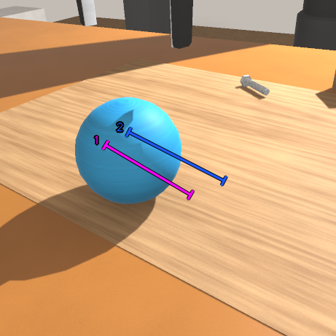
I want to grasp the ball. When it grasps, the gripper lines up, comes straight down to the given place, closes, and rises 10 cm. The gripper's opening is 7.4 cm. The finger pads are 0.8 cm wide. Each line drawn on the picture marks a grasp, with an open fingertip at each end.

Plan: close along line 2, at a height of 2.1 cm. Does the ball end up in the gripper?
No
